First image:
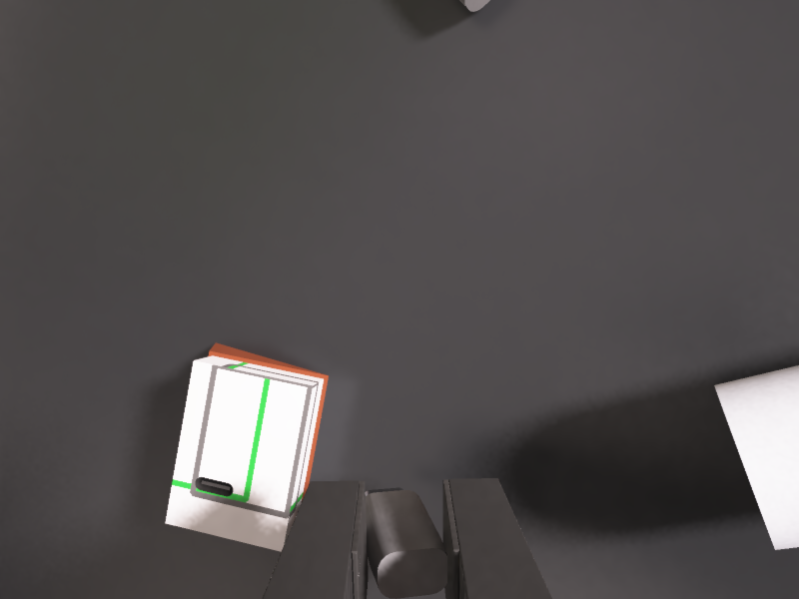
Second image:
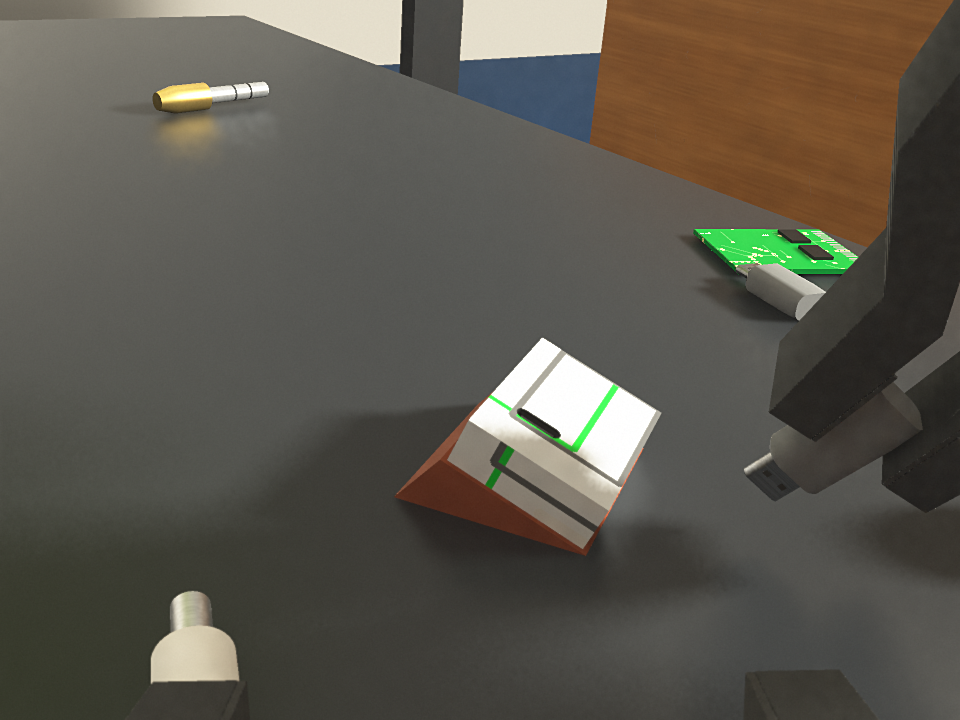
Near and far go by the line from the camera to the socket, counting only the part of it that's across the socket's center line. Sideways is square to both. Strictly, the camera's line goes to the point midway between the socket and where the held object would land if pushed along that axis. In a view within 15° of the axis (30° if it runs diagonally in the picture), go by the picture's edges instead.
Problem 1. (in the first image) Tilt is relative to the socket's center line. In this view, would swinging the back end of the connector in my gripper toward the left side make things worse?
No
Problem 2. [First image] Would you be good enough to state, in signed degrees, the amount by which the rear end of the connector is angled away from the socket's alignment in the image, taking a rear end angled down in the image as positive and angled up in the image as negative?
+5°
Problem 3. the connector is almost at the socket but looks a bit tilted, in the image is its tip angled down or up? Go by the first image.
its tip is angled up.
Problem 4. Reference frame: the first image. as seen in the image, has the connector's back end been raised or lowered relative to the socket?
it's been lowered.
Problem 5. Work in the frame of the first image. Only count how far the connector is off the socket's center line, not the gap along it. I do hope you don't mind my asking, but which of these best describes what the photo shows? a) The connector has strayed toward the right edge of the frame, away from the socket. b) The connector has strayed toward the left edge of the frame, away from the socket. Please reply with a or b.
a
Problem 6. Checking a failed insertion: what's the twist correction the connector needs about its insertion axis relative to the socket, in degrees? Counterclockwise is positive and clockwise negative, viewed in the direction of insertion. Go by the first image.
-11°
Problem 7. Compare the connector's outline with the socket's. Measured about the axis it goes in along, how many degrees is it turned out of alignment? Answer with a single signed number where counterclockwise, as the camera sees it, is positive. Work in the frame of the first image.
+11 degrees
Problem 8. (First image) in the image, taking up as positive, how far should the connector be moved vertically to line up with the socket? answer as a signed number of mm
-2 mm
